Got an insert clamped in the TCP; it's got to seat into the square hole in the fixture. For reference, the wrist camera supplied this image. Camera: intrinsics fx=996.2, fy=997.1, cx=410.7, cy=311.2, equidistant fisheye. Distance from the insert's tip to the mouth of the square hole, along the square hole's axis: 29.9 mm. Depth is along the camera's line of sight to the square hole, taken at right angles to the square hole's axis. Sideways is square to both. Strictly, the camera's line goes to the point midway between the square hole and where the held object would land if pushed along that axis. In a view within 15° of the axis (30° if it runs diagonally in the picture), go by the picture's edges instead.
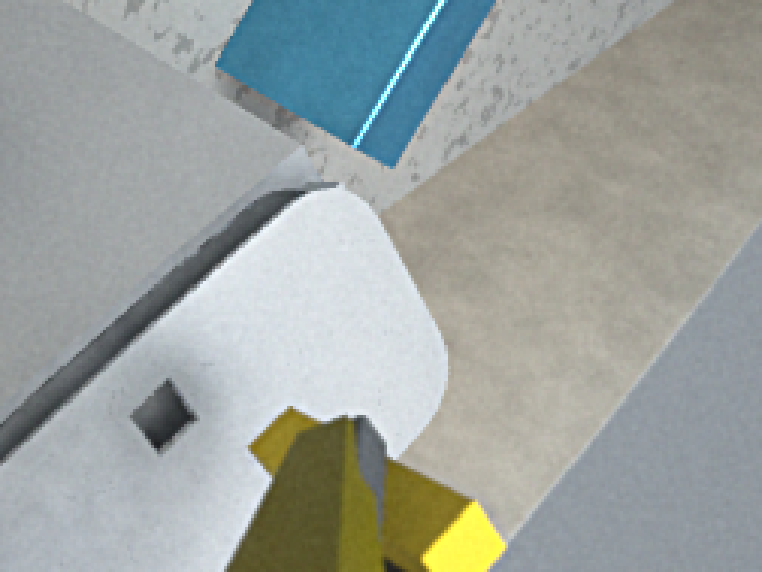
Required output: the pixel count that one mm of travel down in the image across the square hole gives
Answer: 6.2

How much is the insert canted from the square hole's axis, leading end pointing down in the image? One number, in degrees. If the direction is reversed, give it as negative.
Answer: -7

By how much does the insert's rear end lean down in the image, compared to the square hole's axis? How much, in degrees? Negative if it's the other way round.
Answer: +7

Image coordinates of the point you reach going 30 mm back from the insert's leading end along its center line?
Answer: [413, 522]

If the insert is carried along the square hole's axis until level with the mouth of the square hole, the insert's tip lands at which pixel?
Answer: [181, 410]

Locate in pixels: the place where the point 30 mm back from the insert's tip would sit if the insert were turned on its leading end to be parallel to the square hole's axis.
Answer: [431, 494]

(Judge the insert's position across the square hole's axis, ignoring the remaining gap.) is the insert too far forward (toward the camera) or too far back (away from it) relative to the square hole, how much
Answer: too far back, 2 mm

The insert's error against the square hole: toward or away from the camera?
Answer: Away

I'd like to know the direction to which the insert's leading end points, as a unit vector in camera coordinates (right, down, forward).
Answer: [-0.59, -0.19, 0.78]

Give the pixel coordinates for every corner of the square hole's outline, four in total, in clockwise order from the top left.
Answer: [131, 415], [169, 379], [197, 419], [161, 454]

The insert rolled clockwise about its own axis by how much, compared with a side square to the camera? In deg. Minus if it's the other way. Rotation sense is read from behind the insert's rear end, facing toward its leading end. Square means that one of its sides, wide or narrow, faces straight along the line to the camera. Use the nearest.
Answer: +17

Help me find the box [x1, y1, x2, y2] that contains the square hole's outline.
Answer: [131, 379, 197, 454]

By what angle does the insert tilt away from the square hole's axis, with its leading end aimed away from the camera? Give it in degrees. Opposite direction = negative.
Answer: +2

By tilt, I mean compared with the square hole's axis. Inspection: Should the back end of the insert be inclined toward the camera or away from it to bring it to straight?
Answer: The back end should be inclined 2° away from the camera.

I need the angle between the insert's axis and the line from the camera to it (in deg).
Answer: 35 deg

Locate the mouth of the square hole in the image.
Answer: [165, 417]

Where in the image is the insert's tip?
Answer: [284, 446]

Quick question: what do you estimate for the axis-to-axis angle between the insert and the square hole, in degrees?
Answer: 7 deg
